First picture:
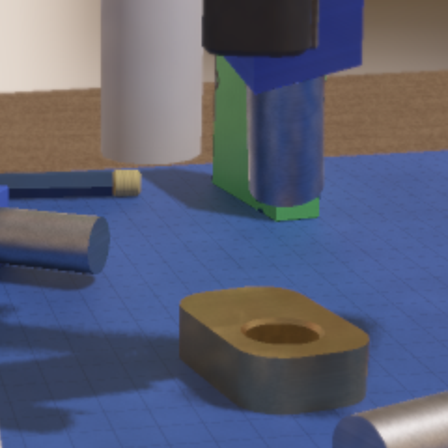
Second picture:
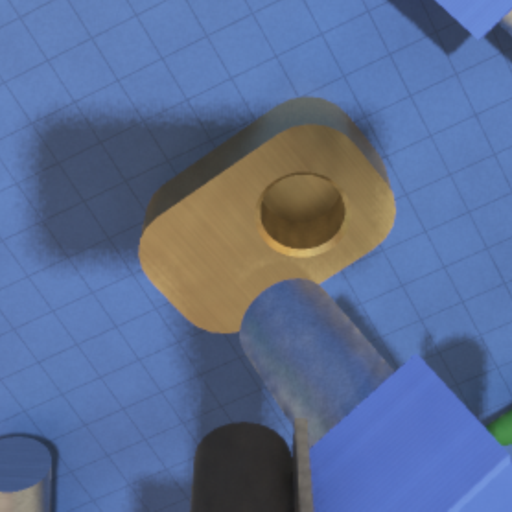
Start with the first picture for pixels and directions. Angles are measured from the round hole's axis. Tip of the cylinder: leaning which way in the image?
Right
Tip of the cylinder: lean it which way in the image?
Left
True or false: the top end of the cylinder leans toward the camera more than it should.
True
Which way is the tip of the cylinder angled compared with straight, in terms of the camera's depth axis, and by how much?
Away from the camera, 22°
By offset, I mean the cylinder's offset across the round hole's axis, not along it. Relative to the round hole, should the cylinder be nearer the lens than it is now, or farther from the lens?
Nearer
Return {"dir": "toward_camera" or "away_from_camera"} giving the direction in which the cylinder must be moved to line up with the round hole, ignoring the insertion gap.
{"dir": "toward_camera"}
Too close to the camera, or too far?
Too far.
